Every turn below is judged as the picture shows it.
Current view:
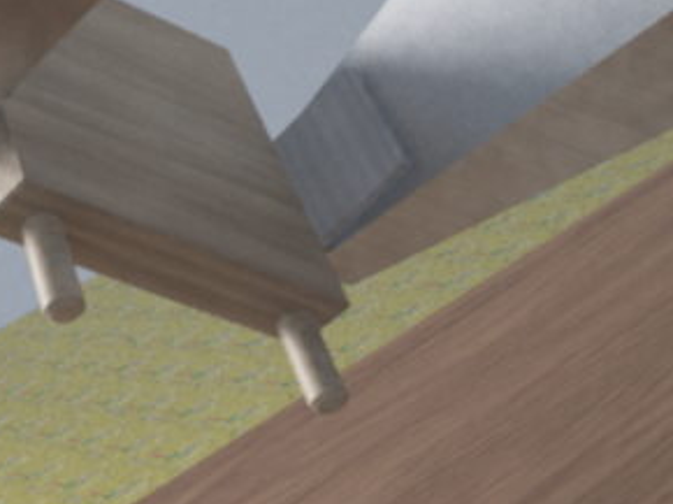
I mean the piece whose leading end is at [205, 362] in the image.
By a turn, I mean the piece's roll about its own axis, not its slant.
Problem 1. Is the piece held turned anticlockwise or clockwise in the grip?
clockwise
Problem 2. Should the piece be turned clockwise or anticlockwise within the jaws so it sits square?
anticlockwise
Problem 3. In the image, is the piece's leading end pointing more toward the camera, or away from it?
toward
